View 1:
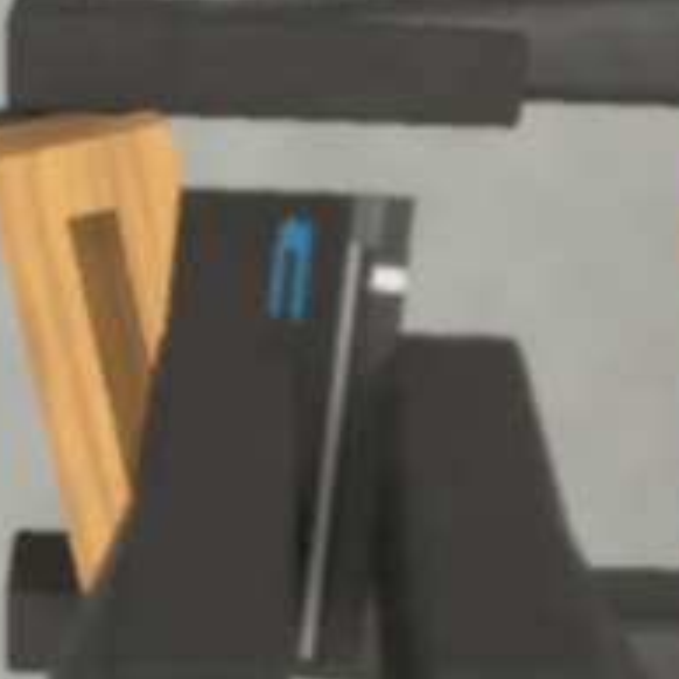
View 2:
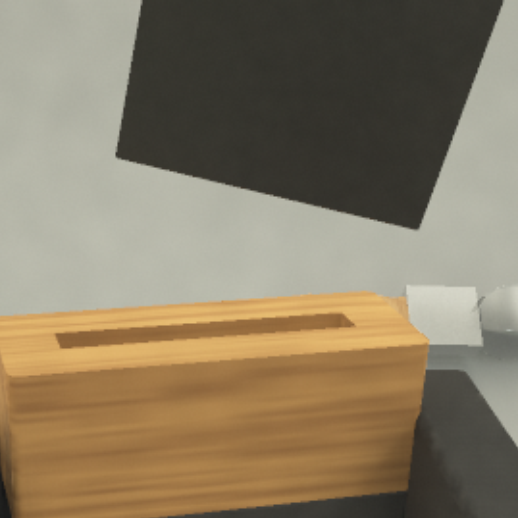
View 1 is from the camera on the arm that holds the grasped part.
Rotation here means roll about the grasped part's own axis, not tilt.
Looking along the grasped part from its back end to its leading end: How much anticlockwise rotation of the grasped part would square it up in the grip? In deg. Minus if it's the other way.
5
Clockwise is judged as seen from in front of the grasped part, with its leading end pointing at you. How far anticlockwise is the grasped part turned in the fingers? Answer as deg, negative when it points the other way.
5
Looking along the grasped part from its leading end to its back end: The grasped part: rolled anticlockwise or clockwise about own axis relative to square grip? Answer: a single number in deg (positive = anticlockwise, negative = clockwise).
5
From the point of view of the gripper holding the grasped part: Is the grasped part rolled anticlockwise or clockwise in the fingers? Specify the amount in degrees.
5° clockwise
